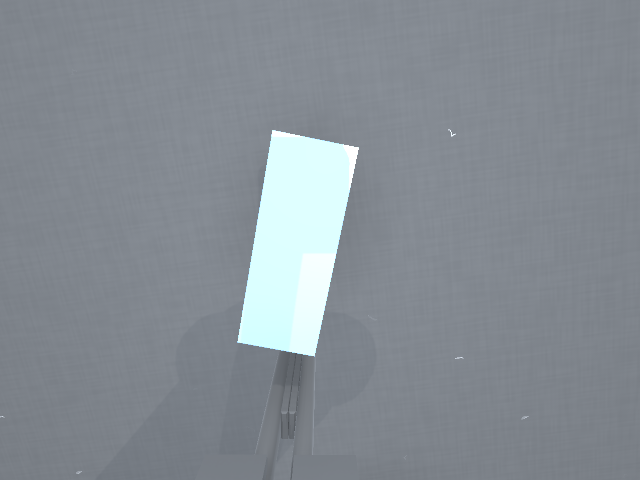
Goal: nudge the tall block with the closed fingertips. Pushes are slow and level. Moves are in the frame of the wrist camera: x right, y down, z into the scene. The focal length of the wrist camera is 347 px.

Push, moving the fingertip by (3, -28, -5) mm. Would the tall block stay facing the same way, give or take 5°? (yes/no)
yes

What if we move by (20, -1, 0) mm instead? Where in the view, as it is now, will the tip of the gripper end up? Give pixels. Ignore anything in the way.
(344, 358)

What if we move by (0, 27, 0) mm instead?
(295, 424)

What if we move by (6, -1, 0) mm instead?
(310, 357)
